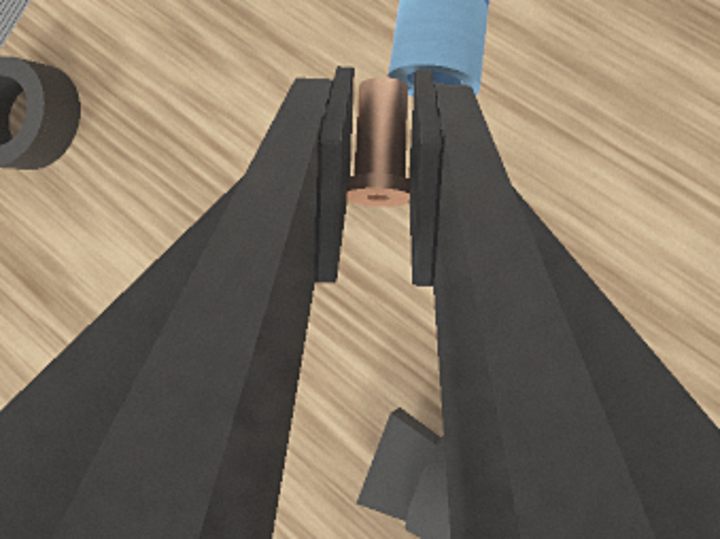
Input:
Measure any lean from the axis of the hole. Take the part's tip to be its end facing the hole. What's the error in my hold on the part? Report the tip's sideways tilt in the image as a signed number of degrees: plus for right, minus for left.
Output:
-6°
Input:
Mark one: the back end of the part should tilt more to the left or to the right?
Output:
left
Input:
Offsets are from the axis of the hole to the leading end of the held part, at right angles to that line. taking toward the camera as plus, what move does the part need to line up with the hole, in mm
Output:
-1.7 mm
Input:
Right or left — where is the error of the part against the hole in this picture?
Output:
Left
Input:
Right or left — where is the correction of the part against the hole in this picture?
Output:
Right
